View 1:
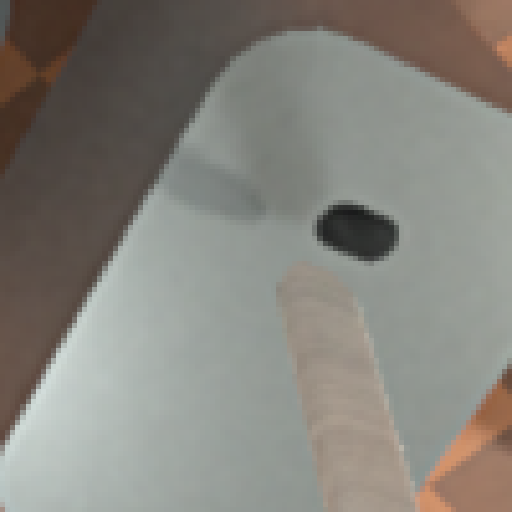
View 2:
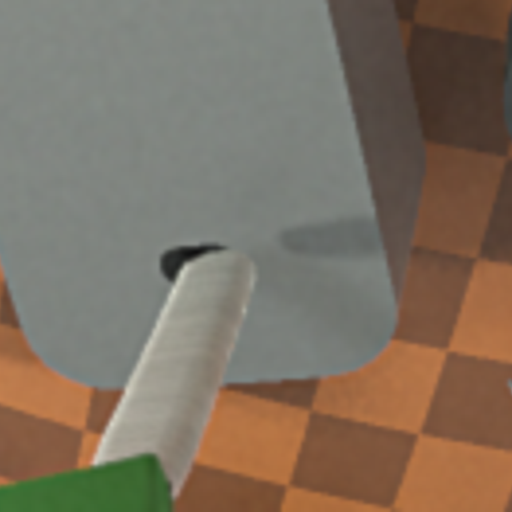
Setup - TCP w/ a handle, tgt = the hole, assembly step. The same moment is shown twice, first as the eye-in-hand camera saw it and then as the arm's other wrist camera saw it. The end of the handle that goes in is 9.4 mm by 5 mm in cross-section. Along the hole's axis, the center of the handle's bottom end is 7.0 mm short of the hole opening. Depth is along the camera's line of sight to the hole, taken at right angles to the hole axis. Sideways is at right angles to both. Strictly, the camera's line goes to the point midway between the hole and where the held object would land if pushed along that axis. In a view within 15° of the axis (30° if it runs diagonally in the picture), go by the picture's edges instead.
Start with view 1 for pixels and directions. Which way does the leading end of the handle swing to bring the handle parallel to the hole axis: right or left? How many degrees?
Left, 7 deg
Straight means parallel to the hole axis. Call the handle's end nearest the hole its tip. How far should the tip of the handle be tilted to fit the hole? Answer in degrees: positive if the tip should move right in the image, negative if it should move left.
-7°
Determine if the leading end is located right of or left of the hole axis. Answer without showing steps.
Left
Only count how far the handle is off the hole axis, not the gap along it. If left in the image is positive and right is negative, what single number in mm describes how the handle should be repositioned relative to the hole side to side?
-6.9 mm
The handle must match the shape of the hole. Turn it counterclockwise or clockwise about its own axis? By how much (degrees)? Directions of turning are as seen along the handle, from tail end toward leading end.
Clockwise, 2 deg
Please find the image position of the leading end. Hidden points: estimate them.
(311, 277)
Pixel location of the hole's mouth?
(358, 232)
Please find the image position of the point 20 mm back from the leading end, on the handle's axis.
(341, 391)
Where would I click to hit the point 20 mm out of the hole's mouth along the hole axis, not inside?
(414, 328)
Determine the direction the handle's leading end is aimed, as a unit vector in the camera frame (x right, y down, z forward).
[-0.14, -0.63, 0.77]
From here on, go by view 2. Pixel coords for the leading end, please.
(223, 261)
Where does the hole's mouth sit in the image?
(198, 265)
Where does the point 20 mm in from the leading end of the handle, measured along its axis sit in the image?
(194, 336)
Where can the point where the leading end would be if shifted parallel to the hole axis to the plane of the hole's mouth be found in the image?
(235, 233)
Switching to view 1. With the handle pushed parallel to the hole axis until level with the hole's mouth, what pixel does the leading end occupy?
(294, 244)
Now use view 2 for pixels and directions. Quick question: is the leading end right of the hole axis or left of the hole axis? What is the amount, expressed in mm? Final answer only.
Right, 2.7 mm
